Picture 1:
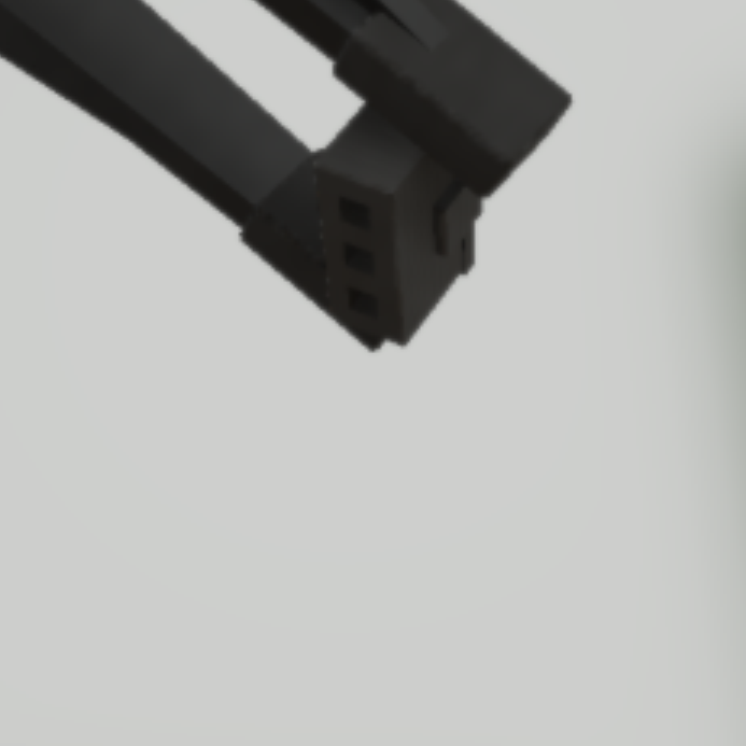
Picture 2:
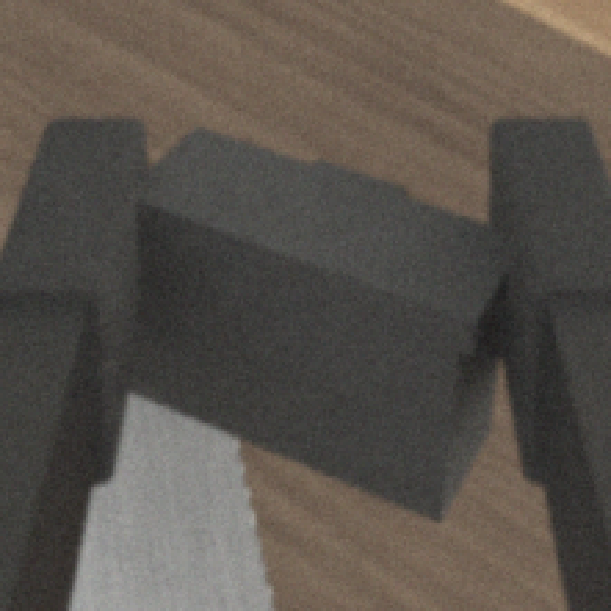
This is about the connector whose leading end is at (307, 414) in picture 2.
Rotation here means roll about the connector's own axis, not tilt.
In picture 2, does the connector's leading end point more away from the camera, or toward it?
away
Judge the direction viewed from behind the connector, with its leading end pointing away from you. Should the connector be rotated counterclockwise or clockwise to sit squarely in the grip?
counterclockwise
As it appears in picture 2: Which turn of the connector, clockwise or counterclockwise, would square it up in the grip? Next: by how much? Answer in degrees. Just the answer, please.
26 deg counterclockwise
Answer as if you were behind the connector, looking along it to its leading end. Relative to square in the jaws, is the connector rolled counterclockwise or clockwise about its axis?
clockwise
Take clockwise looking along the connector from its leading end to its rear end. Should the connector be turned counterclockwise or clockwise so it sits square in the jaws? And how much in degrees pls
26 deg clockwise
